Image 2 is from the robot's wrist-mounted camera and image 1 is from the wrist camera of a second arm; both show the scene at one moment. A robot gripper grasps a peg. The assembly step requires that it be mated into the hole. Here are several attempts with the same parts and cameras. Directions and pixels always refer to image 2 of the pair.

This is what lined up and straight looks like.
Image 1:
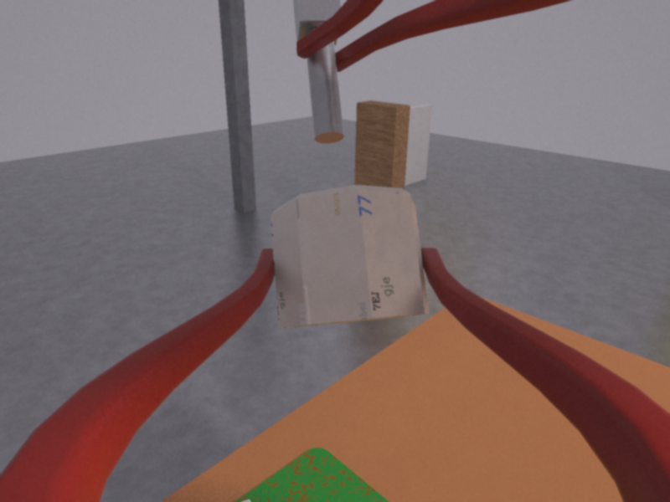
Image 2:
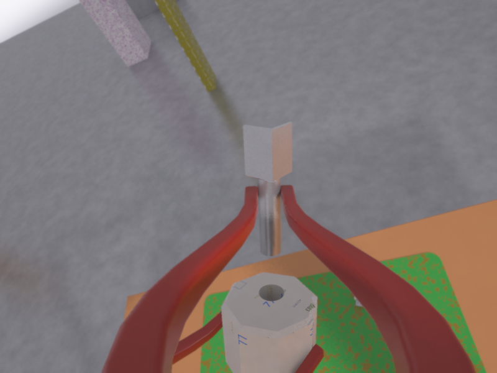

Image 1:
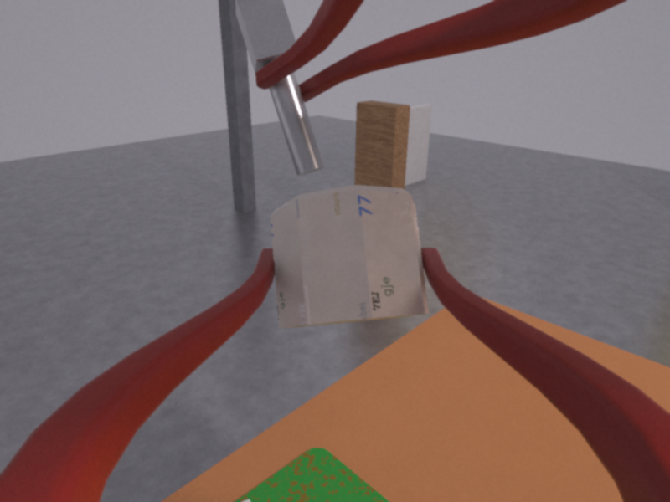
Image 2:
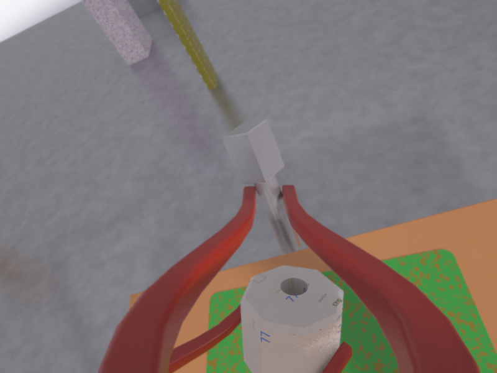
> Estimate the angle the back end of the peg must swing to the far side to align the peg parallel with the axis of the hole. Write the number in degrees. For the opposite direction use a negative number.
2
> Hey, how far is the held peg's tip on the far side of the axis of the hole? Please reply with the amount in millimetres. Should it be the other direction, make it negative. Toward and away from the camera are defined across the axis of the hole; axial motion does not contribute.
8.9
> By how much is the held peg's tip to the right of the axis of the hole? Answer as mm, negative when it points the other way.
-1.5
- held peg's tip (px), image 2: (290, 246)

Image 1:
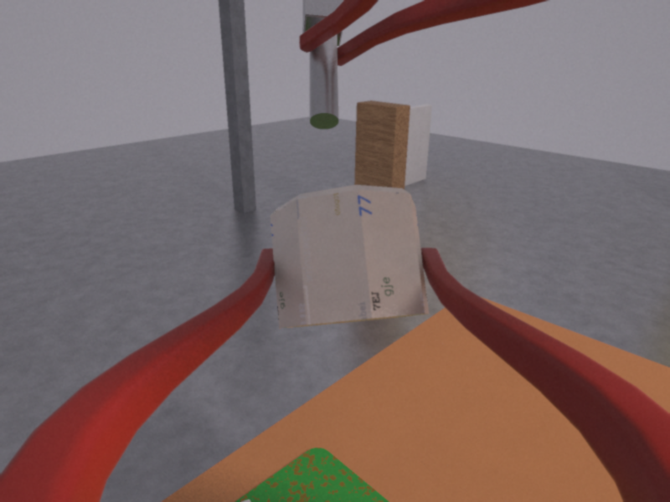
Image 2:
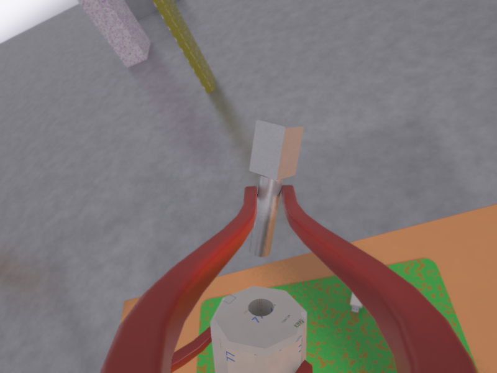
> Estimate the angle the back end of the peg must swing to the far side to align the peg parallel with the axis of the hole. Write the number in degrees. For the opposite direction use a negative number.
-3
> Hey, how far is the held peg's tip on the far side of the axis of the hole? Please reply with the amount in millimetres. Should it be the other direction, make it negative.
1.7
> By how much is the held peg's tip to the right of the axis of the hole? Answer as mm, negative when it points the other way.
0.2
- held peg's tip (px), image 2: (259, 251)

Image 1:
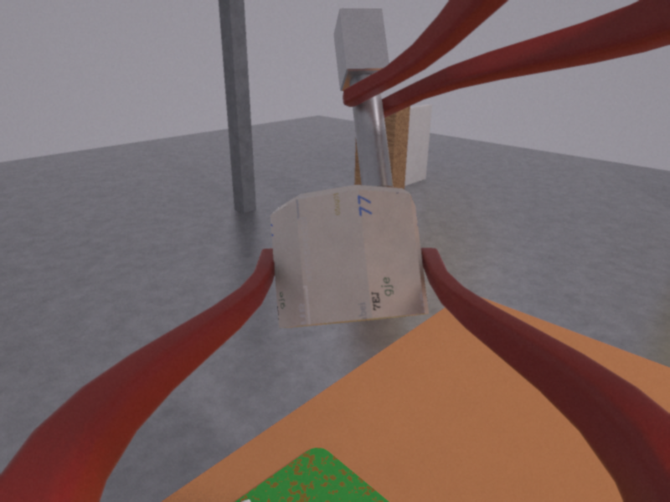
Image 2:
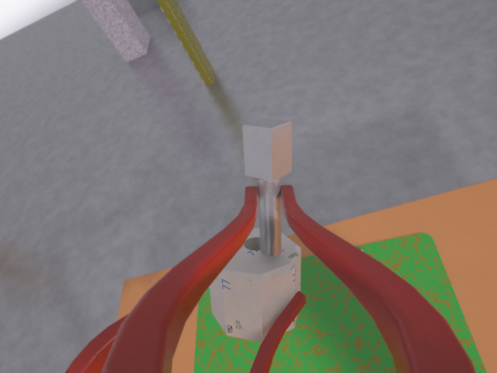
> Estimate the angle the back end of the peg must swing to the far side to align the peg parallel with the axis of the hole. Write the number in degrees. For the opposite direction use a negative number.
0
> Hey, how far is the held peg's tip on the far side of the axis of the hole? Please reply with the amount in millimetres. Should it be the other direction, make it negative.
-11.9
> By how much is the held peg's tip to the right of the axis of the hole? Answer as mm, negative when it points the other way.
6.8
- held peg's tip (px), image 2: (271, 250)

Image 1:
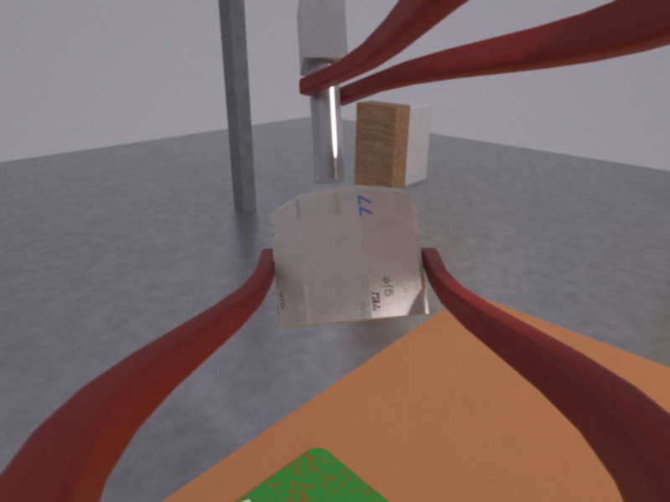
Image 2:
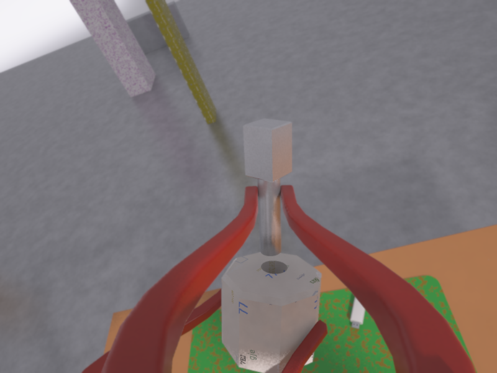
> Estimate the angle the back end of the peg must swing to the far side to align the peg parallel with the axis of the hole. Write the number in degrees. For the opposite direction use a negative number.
6
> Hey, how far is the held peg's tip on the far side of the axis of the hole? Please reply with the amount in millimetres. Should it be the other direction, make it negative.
-0.2
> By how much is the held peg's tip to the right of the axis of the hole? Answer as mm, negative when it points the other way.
-1.9
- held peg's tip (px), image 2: (270, 250)
